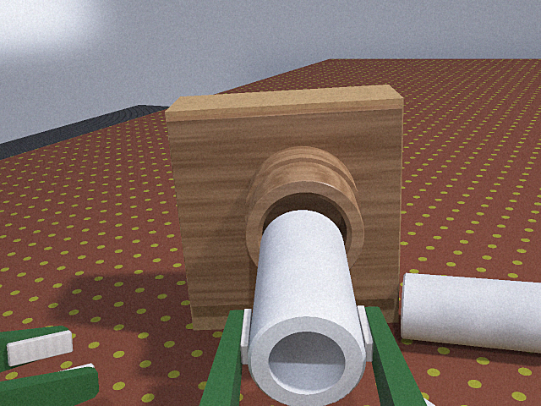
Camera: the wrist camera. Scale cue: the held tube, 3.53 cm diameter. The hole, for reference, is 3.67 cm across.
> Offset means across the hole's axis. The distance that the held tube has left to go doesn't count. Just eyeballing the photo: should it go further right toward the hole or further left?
It should go further right.
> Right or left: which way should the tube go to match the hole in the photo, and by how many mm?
Right, 1 mm
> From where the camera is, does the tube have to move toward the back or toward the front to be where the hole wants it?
front
